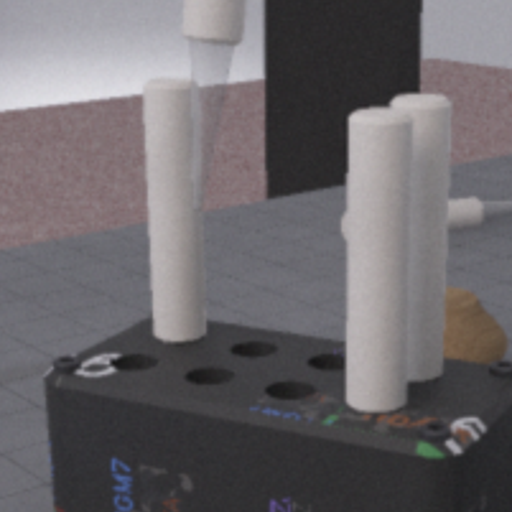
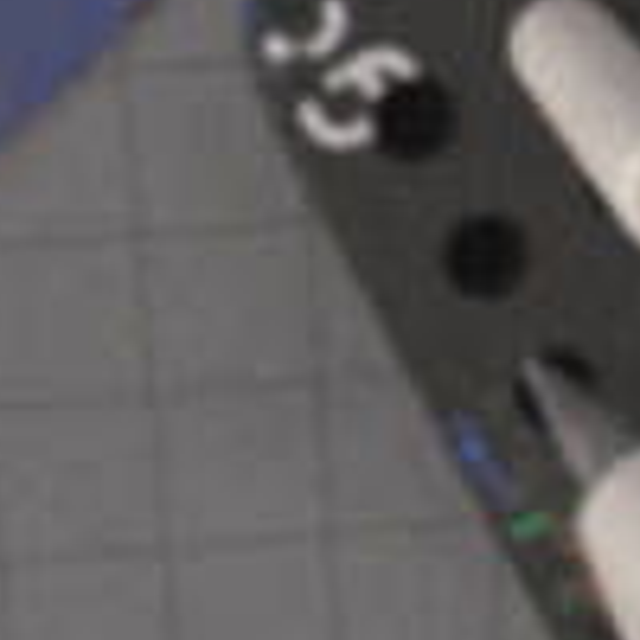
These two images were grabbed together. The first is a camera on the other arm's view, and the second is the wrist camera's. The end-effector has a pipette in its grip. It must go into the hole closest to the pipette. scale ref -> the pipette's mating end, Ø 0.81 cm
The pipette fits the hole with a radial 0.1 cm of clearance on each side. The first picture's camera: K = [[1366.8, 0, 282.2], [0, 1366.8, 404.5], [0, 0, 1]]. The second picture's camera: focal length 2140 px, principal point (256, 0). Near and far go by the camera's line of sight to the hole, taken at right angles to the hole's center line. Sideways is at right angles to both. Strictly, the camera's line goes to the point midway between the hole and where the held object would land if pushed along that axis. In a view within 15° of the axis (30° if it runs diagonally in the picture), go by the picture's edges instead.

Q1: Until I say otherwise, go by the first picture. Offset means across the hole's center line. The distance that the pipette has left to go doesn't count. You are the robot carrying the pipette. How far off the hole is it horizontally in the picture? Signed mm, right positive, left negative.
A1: -1 mm

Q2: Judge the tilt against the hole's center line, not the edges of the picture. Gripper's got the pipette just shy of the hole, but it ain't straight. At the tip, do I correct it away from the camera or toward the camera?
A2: Away

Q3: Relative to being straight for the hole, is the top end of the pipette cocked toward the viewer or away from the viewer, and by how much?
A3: Away from the viewer, 4°

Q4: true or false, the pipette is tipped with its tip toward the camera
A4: true

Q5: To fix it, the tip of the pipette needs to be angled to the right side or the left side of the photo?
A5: It needs to be angled to the right side.

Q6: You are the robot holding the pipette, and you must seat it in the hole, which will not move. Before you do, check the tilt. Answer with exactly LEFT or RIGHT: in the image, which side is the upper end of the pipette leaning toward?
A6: RIGHT

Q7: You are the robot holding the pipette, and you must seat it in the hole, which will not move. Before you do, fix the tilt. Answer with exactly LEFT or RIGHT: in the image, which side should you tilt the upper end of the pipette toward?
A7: LEFT
